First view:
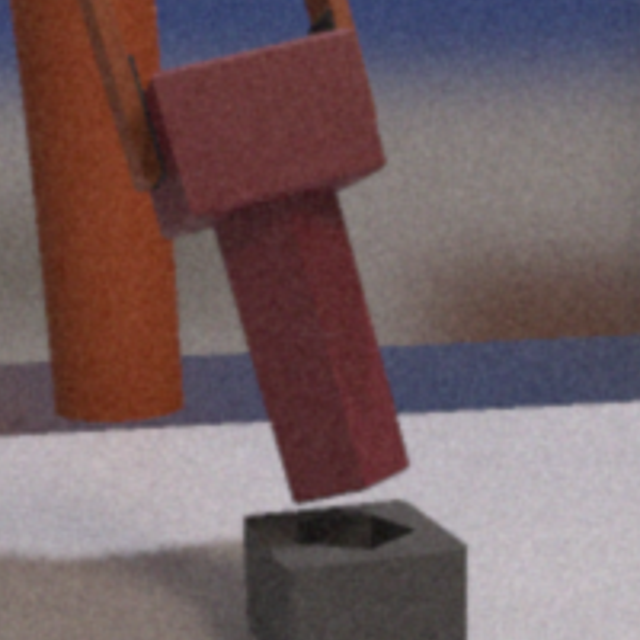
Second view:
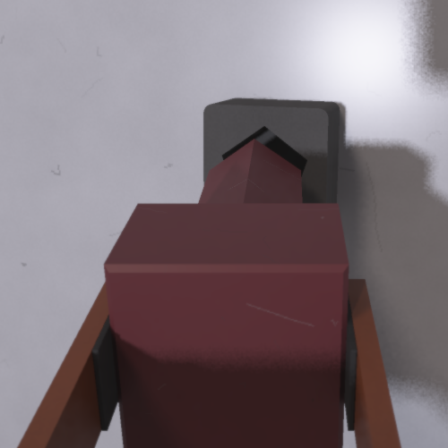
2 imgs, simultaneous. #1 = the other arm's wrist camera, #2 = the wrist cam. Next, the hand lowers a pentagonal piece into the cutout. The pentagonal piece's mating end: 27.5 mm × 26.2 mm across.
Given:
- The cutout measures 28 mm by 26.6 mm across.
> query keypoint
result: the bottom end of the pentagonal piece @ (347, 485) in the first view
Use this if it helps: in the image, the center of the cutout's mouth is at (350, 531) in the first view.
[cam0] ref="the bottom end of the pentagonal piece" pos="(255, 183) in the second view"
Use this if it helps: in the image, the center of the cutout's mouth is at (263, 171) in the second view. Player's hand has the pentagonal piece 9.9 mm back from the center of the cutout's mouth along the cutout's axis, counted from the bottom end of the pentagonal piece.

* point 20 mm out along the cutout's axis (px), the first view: (348, 442)
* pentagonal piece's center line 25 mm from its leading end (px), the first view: (316, 375)
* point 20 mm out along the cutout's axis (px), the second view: (246, 184)
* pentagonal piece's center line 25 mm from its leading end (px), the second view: (250, 217)
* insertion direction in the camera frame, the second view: [0.21, -0.16, 0.96]
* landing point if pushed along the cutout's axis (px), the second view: (263, 176)
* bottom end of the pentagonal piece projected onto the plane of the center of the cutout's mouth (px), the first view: (348, 529)
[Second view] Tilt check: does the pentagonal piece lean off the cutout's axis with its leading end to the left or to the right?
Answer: left
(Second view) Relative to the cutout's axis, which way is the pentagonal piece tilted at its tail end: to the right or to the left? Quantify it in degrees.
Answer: 12° right
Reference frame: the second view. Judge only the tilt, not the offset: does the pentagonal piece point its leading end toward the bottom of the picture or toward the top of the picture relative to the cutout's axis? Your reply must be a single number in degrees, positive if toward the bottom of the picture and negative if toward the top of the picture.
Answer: -10
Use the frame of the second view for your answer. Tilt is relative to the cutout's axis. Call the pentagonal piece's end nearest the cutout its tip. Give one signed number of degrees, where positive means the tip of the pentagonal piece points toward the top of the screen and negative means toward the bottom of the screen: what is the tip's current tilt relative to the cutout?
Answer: 10
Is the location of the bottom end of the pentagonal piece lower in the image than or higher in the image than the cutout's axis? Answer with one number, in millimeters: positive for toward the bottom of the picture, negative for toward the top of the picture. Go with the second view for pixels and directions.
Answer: 1.7
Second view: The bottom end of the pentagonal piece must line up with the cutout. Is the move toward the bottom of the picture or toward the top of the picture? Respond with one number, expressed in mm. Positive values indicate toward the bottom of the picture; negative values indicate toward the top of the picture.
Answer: -1.7
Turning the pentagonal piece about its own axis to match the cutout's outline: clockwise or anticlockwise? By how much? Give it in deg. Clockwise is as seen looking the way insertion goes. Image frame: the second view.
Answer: 0°
